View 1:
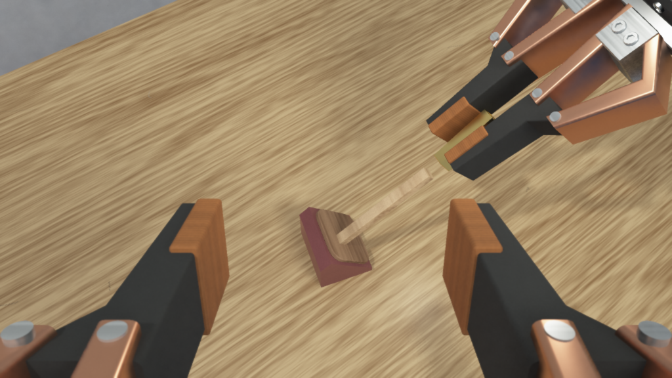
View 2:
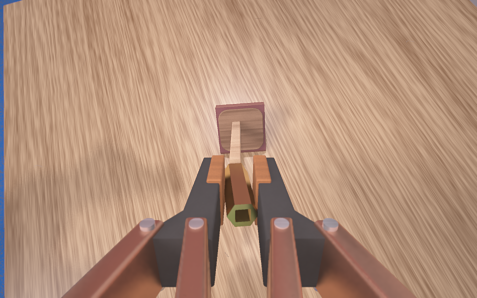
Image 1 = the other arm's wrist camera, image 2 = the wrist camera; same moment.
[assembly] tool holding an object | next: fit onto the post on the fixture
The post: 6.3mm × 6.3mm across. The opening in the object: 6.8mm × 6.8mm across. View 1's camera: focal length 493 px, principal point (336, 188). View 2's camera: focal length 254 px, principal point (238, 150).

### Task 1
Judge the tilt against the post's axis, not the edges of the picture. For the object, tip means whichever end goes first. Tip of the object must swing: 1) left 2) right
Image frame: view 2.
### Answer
2
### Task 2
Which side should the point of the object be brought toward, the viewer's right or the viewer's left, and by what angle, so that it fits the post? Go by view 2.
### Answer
The viewer's right, 6.3°
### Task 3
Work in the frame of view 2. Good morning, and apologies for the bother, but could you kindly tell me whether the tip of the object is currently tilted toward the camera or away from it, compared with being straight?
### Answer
Toward
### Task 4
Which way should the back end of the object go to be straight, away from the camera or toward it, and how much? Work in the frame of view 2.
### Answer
Toward the camera, 1.7 degrees.
